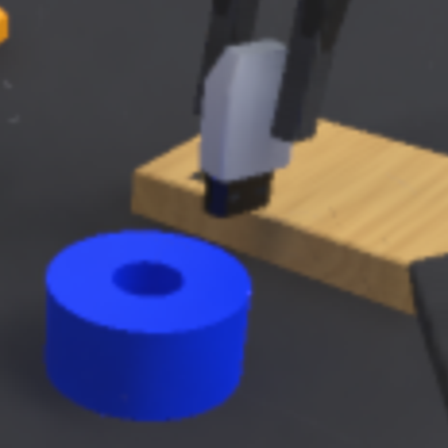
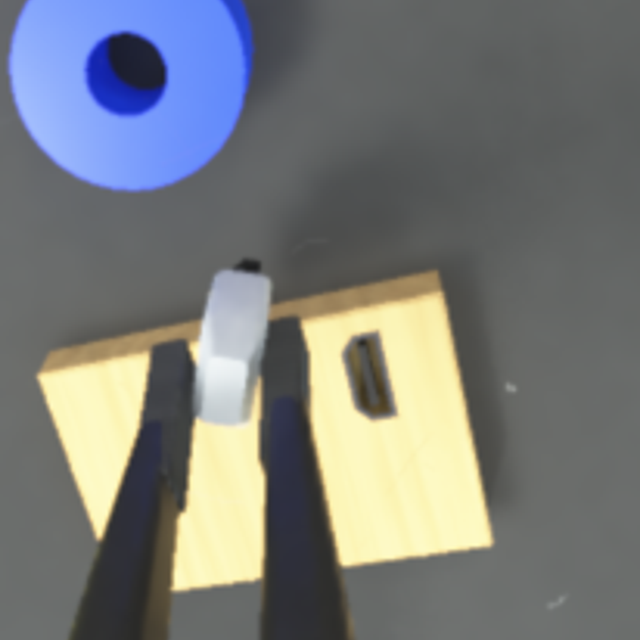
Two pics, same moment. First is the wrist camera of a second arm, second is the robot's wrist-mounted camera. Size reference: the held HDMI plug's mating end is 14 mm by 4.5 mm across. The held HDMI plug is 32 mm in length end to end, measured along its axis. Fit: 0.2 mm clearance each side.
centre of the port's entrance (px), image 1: (223, 169)
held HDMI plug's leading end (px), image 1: (239, 209)
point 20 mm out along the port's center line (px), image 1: (232, 79)
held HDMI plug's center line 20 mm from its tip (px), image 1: (249, 112)
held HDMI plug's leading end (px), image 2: (241, 298)
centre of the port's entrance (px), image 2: (368, 378)
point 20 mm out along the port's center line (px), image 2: (372, 438)
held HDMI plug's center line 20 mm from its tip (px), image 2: (231, 352)
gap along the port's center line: 3.7 mm
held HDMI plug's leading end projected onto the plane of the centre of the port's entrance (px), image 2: (243, 290)
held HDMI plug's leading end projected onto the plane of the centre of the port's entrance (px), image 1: (237, 225)
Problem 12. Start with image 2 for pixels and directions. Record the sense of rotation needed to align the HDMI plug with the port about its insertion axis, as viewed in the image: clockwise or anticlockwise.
anticlockwise
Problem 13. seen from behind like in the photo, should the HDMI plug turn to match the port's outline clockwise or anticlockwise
anticlockwise
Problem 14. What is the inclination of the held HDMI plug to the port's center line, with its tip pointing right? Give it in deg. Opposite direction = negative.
0.0
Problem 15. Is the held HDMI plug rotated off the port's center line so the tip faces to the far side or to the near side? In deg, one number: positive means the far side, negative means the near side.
0.0
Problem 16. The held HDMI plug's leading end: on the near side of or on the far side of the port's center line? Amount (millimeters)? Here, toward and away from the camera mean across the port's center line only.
14.9 mm to the near side
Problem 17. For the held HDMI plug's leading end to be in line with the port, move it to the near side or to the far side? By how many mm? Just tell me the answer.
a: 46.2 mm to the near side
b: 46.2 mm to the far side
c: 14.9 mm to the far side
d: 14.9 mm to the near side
c
